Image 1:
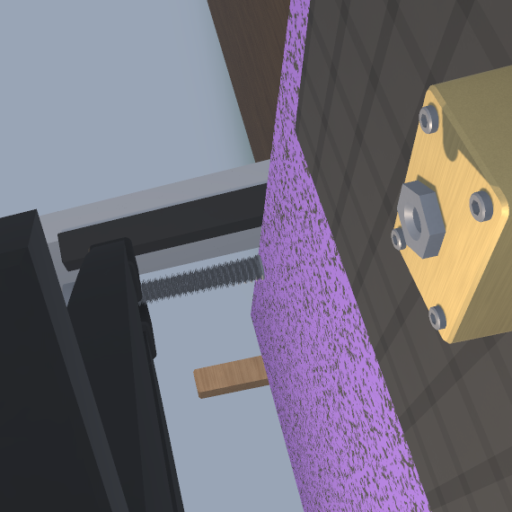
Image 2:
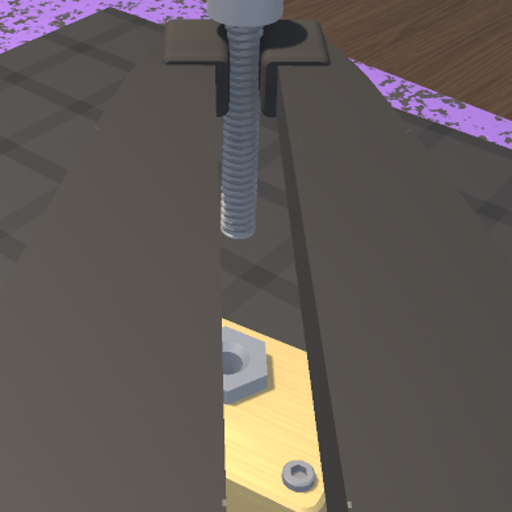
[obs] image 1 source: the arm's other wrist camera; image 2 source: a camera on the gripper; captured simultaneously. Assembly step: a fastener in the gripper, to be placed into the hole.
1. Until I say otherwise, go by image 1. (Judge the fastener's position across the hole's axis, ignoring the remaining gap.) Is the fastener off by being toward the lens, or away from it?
Toward the lens, 8 mm.

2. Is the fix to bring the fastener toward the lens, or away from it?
Away from the lens, 8 mm.

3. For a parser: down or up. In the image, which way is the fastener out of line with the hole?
down

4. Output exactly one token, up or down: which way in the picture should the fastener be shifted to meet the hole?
up

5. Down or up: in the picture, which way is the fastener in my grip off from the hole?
down
